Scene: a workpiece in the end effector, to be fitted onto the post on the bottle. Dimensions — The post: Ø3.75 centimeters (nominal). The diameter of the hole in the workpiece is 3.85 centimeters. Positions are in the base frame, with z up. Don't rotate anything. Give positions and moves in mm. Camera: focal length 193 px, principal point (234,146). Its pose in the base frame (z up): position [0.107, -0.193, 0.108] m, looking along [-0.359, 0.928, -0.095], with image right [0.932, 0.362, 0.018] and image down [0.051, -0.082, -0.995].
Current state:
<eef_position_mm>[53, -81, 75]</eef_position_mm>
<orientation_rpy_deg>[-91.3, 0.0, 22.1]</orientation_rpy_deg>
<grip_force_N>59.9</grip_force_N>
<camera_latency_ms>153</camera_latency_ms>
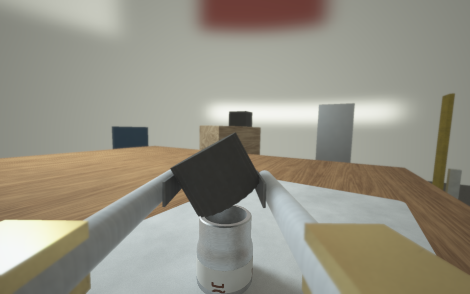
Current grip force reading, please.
59.9 N
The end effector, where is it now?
[53, -81, 75]
